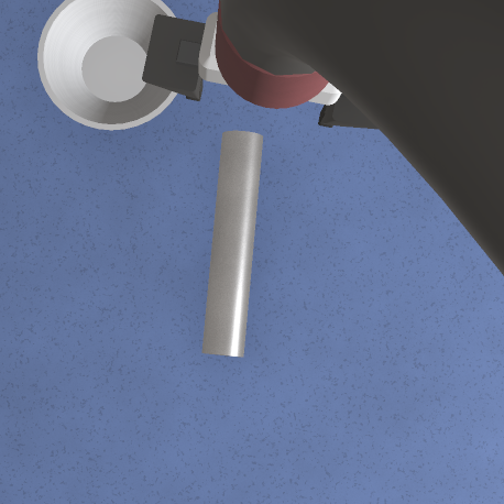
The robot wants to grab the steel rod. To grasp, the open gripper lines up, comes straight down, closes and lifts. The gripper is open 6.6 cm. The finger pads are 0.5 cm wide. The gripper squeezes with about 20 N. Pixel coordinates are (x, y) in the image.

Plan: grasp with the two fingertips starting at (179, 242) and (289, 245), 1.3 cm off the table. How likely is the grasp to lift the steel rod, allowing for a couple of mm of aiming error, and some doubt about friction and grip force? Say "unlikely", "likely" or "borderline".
borderline
